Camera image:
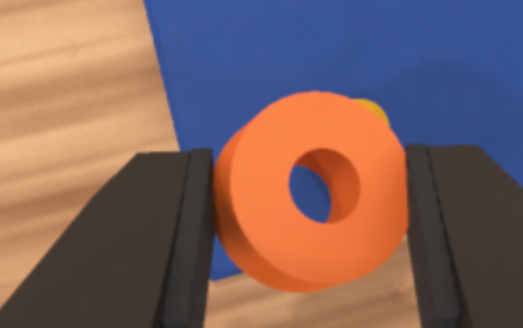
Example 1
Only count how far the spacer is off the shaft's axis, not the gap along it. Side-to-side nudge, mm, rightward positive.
8.7 mm
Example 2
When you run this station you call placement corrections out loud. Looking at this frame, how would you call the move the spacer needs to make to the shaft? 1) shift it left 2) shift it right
2
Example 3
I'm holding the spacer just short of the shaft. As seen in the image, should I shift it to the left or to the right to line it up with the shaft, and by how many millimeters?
To the right, 8.7 mm
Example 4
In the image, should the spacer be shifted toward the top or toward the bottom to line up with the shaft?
Toward the top
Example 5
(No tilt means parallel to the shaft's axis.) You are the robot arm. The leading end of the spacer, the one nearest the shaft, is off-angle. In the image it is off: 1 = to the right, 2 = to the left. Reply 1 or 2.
2
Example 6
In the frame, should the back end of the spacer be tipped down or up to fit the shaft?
down
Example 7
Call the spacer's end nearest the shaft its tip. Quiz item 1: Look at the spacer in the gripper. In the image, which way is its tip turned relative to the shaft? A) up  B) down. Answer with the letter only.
B
